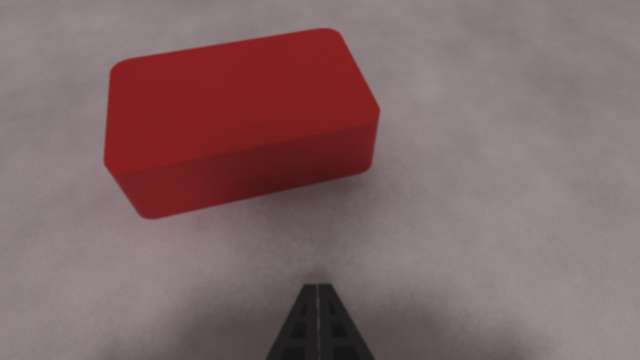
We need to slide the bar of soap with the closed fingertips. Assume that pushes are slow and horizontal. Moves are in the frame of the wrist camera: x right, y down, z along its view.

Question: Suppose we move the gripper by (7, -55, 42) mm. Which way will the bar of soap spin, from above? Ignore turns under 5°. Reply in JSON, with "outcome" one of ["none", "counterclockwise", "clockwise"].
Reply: {"outcome": "counterclockwise"}

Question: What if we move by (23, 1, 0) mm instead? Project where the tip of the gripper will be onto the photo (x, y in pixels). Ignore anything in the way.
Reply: (406, 303)

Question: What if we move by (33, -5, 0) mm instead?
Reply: (444, 277)
